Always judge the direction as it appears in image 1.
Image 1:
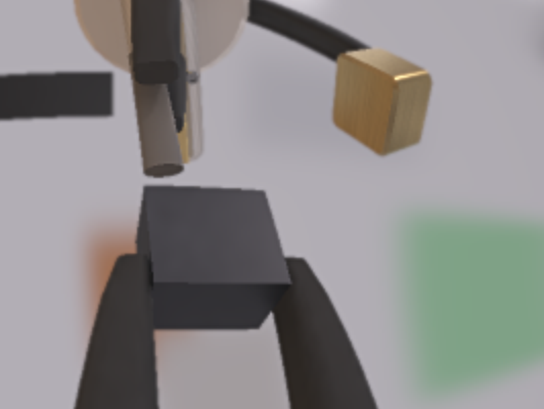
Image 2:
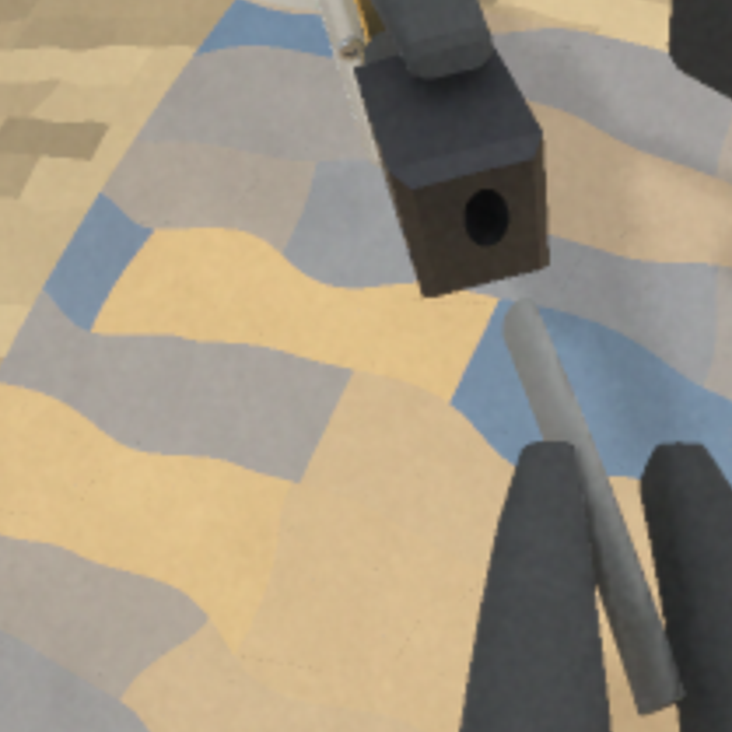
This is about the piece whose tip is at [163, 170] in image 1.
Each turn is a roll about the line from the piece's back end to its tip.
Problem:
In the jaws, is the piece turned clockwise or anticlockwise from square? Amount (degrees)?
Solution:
anticlockwise, 1°
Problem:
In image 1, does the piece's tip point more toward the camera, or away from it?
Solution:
toward
